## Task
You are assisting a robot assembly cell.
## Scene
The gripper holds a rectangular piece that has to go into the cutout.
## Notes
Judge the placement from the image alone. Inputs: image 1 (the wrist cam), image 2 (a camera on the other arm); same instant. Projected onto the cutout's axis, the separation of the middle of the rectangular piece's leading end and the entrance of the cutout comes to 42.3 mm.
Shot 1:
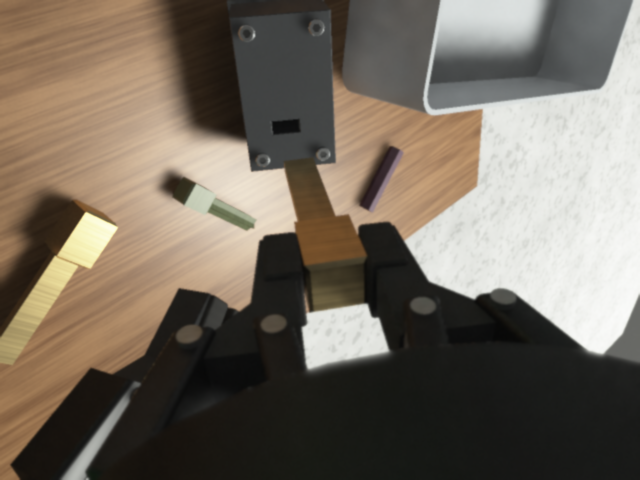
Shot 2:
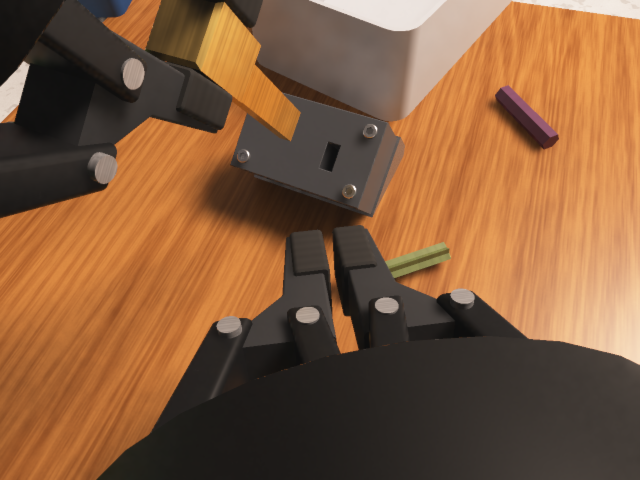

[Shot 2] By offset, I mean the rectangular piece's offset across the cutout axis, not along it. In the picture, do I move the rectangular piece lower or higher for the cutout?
Move it lower in the picture.
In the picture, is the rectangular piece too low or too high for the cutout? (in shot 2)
It's too high in the picture.
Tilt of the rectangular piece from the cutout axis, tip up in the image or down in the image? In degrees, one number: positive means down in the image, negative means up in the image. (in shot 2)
2
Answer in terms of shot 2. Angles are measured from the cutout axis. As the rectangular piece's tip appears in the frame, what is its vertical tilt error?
Tip tilted down
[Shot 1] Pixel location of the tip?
(298, 164)
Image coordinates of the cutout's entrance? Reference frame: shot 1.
(285, 126)
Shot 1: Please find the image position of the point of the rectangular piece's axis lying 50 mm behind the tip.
(325, 249)
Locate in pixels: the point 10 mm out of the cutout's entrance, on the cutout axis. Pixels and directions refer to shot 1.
(287, 136)
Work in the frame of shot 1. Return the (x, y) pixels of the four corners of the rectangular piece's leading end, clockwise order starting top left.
(283, 160), (313, 157), (314, 168), (284, 172)
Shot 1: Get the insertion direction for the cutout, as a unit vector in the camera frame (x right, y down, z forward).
[-0.13, -0.55, 0.83]
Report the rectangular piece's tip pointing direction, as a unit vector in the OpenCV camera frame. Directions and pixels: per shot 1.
[-0.17, -0.54, 0.82]
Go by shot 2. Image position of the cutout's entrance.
(329, 156)
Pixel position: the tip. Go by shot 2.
(290, 125)
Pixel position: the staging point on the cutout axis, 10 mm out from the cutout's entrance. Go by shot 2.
(322, 152)
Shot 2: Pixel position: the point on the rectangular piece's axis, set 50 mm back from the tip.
(218, 60)
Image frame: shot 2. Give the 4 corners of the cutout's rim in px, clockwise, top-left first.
(327, 141), (340, 145), (331, 171), (319, 167)
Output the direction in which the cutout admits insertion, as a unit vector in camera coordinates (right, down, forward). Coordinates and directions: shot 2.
[0.28, 0.02, 0.96]
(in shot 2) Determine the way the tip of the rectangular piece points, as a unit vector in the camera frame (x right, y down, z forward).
[0.26, 0.06, 0.96]
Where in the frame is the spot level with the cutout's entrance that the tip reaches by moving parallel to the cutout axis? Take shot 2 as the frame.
(324, 151)
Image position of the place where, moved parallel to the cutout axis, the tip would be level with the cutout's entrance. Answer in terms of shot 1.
(289, 119)
